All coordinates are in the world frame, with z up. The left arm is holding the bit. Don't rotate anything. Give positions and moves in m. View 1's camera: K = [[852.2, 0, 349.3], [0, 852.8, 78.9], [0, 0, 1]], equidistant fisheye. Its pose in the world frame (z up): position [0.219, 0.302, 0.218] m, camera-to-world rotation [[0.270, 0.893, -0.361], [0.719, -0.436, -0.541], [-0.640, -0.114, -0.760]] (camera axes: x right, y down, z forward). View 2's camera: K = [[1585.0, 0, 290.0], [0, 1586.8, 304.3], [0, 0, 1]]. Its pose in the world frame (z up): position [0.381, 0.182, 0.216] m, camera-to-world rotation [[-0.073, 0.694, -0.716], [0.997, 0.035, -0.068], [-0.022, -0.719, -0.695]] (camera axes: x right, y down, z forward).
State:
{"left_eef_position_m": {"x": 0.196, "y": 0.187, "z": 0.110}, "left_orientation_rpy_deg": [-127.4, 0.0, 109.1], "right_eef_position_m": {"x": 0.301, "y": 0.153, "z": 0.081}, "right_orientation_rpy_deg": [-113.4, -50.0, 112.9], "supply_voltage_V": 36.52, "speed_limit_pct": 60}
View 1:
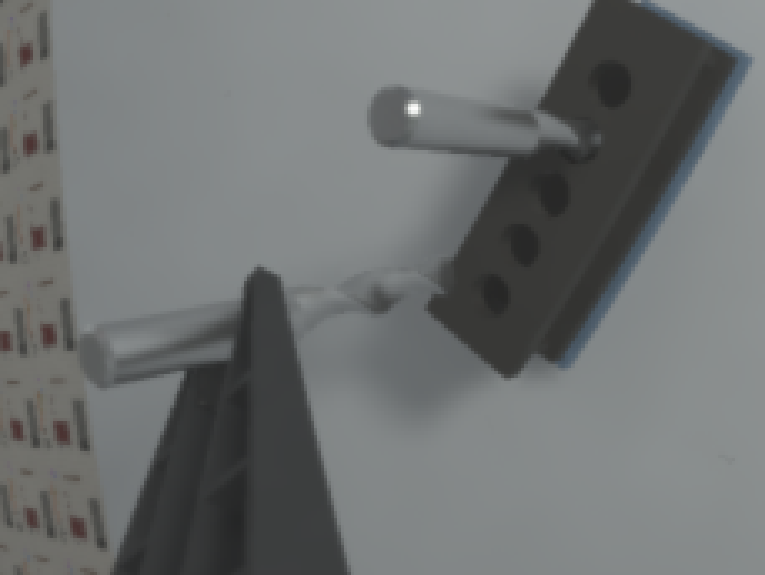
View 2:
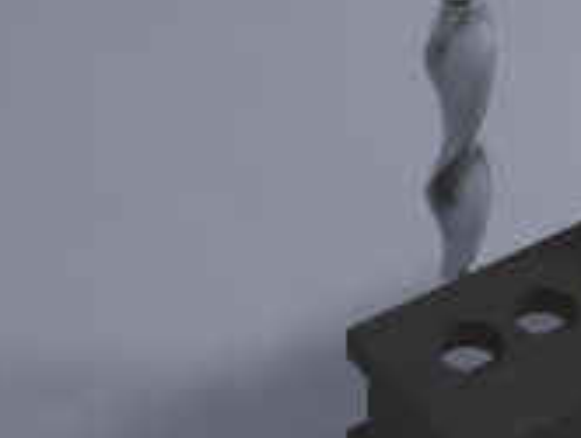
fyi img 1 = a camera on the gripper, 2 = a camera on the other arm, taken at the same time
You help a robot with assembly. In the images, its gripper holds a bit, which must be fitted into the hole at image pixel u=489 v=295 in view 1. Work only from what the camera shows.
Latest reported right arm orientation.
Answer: [-113.4, -50.0, 112.9]
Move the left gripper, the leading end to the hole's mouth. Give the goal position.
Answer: {"x": 0.203, "y": 0.190, "z": 0.099}
